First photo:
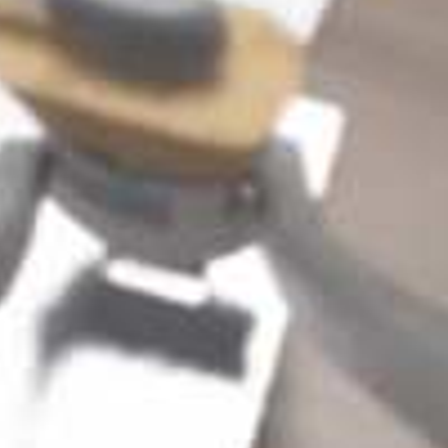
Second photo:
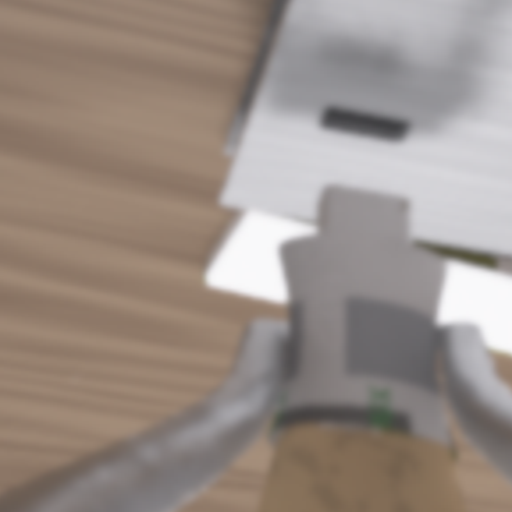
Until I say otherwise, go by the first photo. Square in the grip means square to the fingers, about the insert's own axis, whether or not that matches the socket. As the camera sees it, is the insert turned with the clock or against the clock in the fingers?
with

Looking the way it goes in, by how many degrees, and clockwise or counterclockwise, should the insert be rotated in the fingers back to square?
It should be rotated 17° counterclockwise back to square.

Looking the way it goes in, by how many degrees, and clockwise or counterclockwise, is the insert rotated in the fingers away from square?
It's rotated 17° clockwise away from square.
